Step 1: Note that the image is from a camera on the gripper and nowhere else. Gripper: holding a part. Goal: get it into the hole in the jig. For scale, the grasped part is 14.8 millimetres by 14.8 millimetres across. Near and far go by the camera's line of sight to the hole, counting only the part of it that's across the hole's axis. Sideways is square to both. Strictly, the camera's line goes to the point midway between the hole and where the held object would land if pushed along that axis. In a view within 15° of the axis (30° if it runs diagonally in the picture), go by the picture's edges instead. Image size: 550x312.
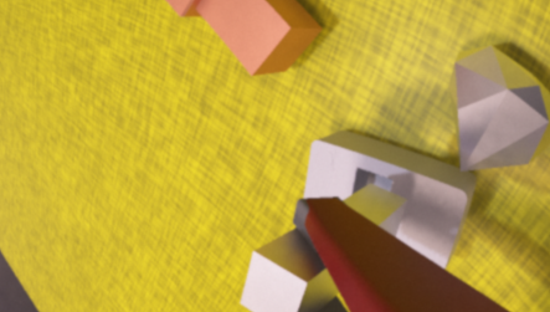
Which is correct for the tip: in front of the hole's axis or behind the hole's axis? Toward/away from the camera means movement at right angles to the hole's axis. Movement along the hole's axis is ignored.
In front
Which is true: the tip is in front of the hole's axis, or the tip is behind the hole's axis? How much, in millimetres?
5.6 mm in front
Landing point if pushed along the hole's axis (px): [393, 201]
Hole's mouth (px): [370, 193]
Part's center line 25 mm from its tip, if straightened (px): [354, 236]
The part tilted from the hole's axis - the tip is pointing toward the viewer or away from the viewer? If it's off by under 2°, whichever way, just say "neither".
neither
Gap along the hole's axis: 11.5 mm
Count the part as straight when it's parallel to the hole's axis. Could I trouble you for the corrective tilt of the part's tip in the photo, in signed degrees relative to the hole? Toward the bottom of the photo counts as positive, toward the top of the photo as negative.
-2°
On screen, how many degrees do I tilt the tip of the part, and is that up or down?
2°, up
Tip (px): [383, 211]
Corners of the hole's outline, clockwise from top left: [357, 167], [392, 180], [383, 218], [349, 204]
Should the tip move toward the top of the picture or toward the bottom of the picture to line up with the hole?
Up
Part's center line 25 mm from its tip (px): [354, 233]
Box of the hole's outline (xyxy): [349, 167, 392, 218]
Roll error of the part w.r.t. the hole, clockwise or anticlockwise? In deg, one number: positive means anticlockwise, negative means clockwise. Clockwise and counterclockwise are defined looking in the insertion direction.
-3
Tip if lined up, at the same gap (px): [359, 201]
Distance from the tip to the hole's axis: 9.7 mm
